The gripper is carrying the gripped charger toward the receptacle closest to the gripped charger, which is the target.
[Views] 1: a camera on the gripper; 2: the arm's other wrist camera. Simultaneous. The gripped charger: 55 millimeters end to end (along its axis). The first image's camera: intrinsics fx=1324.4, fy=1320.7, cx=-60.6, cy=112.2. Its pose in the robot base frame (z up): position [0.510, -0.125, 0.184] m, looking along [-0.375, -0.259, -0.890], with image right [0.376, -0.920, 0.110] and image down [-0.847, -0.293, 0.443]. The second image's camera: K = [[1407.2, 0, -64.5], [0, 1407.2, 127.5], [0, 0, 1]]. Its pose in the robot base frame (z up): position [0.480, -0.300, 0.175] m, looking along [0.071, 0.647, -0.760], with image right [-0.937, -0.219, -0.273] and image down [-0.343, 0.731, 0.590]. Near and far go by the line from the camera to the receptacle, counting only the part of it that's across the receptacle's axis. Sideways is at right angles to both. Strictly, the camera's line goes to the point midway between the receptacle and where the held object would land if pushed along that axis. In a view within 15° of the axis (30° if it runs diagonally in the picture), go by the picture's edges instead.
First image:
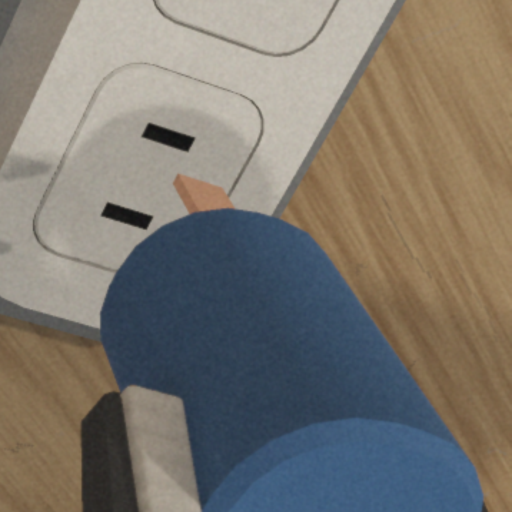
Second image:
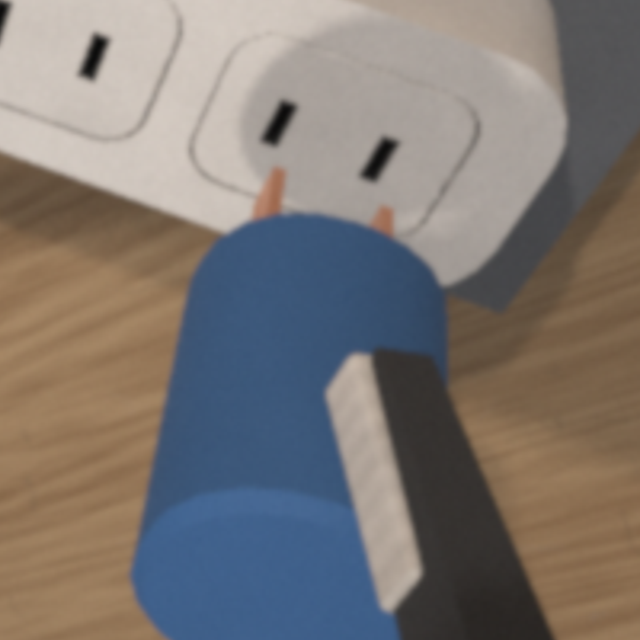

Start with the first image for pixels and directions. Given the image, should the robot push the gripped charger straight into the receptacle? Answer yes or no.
Yes. It's lined up and straight, so push it straight in.
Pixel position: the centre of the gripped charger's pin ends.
(173, 225)
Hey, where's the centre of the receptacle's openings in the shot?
(147, 177)
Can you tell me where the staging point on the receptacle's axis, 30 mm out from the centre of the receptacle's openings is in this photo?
(213, 305)
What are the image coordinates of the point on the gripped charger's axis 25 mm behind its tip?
(236, 345)
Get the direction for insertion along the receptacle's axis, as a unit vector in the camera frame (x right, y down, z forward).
[-0.11, -0.44, 0.89]
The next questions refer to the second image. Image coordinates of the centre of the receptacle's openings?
(328, 141)
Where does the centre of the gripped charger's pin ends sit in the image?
(323, 204)
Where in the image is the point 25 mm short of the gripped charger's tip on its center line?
(307, 360)
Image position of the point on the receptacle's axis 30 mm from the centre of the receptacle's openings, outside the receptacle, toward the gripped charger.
(311, 312)
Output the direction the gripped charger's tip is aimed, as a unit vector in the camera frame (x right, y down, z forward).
[0.27, -0.59, 0.76]
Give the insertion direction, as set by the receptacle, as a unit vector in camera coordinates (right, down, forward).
[0.27, -0.59, 0.76]
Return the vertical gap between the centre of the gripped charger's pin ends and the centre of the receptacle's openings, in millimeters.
12
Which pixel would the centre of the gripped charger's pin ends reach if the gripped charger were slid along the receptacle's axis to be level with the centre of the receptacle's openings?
(329, 140)
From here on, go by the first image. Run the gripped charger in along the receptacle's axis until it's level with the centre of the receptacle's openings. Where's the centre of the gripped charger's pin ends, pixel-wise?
(149, 177)
